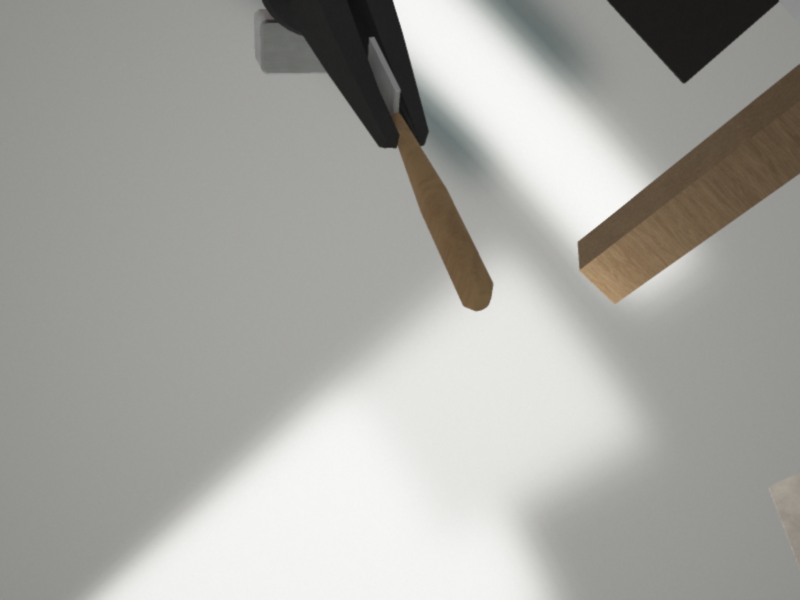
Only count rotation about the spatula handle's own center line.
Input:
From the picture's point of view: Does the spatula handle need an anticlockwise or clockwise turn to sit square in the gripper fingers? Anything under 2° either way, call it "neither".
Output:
Clockwise

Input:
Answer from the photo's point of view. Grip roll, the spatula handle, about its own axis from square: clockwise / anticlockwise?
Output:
Anticlockwise
